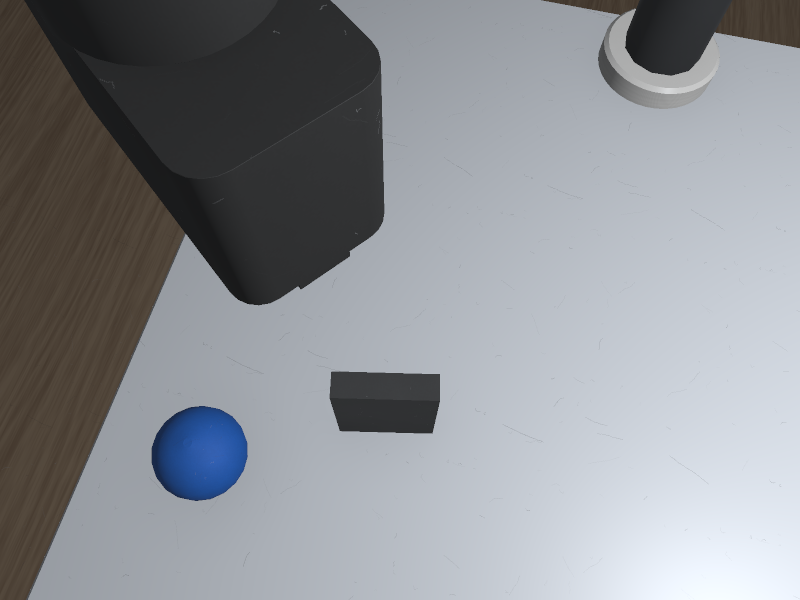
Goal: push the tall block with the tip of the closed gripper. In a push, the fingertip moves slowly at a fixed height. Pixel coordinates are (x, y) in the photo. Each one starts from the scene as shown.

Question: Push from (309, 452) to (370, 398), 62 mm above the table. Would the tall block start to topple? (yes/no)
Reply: yes

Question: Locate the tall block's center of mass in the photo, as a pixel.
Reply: (385, 405)

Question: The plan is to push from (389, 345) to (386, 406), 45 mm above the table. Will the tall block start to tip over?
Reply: Yes.
